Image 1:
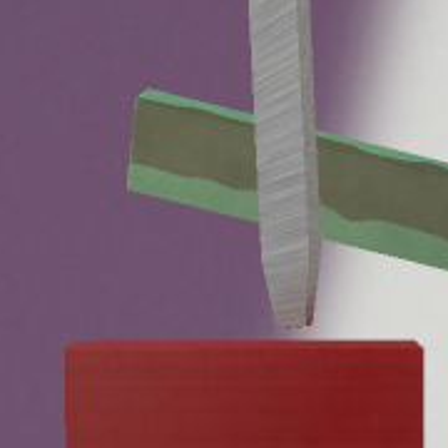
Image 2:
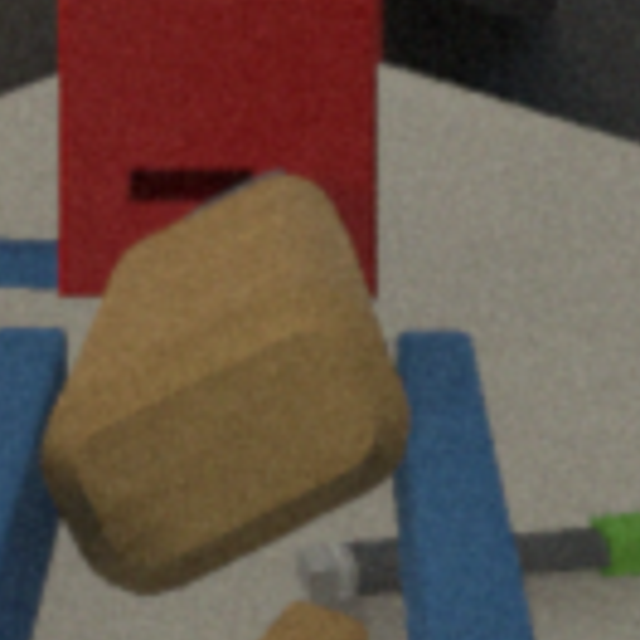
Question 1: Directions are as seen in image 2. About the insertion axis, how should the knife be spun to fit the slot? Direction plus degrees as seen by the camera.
CW 27°
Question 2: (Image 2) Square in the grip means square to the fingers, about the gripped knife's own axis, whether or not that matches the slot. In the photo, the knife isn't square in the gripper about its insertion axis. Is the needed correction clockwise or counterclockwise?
Clockwise
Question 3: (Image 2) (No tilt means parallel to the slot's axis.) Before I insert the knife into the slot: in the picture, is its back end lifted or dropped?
Lifted
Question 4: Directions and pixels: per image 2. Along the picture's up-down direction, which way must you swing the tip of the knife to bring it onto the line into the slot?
Upward
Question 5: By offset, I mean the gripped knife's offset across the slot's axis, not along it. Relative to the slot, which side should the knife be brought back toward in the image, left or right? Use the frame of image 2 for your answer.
Left
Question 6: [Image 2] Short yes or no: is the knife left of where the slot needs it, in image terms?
No
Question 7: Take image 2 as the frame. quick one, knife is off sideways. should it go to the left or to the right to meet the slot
to the left
